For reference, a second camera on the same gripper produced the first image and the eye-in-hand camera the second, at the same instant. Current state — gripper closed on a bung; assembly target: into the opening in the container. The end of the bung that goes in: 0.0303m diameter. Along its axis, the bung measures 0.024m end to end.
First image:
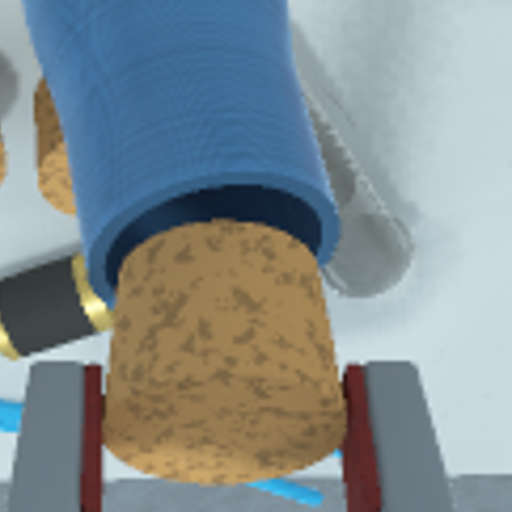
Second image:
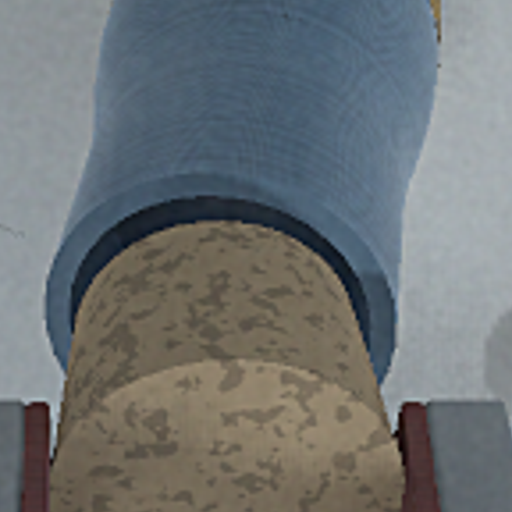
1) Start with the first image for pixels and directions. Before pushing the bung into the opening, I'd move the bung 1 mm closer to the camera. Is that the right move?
No. Swing the bung's tail end 9 degrees right, pivoting on its leading end. Then make that move, and guide it straight in.
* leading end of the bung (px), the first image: [218, 281]
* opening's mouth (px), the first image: [213, 255]
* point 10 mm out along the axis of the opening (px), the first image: [227, 314]
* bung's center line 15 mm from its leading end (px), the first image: [221, 373]
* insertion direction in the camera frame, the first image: [-0.16, -0.87, 0.47]
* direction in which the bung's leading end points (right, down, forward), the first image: [0.00, -0.88, 0.48]
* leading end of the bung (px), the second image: [213, 339]
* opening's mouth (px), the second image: [218, 326]
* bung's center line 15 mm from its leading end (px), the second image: [220, 436]
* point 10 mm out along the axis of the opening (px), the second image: [206, 386]
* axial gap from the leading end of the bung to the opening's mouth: 4 mm
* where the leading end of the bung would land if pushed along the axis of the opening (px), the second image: [218, 317]
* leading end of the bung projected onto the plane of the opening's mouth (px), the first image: [213, 259]
